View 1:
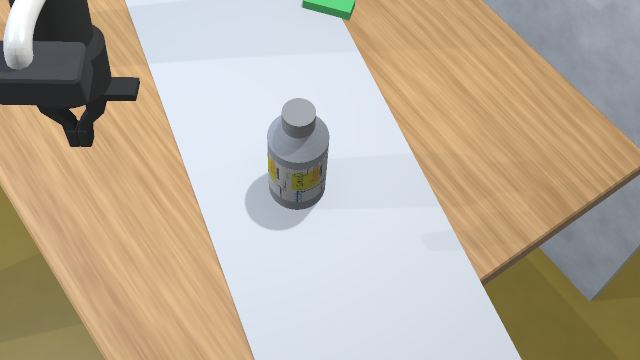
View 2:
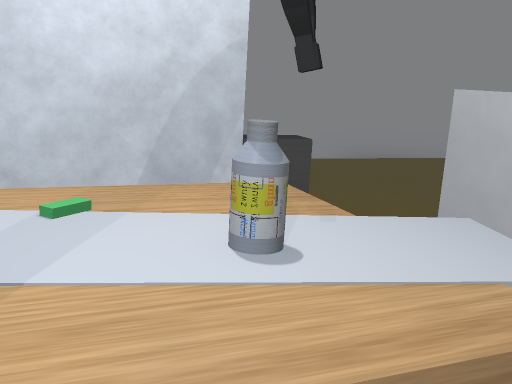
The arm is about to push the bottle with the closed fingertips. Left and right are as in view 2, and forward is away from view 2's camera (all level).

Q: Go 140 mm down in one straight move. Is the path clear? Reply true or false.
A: true
